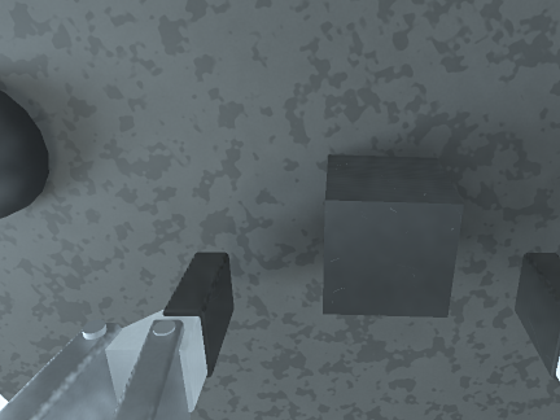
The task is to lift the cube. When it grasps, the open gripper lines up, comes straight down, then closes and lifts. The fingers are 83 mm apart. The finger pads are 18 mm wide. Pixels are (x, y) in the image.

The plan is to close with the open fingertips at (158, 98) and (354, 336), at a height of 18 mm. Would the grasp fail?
Yes.
